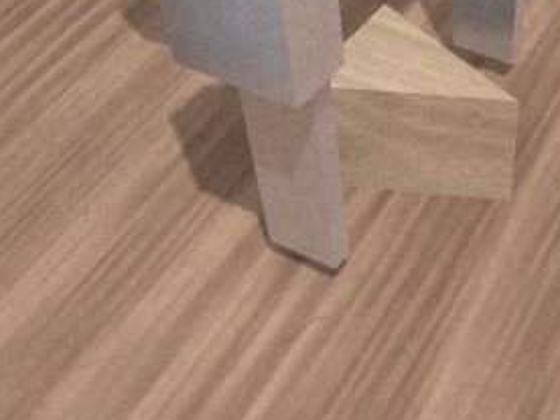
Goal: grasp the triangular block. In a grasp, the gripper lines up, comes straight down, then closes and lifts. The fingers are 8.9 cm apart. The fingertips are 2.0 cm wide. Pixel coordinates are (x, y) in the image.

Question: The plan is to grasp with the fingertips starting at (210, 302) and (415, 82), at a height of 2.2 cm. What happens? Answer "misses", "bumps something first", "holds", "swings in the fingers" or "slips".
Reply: bumps something first
